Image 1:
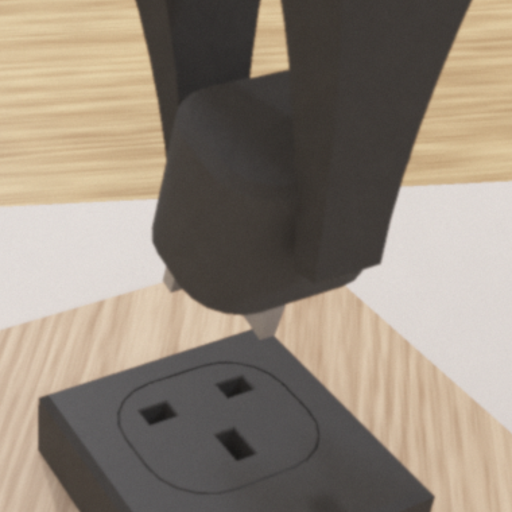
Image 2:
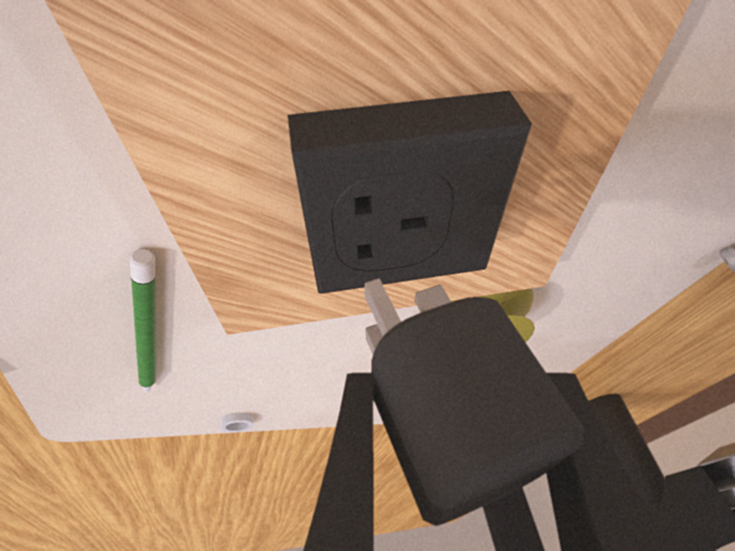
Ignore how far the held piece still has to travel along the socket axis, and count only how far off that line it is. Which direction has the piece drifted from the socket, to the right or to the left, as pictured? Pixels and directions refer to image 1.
It has drifted to the right.
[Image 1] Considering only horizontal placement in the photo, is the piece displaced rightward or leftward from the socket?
It's displaced rightward.
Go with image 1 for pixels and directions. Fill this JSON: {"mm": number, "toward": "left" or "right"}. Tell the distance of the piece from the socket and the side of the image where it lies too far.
{"mm": 1.3, "toward": "right"}
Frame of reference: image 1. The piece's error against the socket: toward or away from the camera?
Away
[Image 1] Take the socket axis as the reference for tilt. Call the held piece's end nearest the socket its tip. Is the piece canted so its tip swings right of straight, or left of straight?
Left
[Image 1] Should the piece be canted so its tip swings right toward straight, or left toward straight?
Right
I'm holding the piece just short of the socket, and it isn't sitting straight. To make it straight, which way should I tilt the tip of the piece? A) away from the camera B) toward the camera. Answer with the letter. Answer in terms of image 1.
B
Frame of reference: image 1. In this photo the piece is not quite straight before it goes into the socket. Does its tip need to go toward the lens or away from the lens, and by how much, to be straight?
Toward the lens, 10°
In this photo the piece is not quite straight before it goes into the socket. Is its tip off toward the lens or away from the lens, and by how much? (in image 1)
Away from the lens, 10°
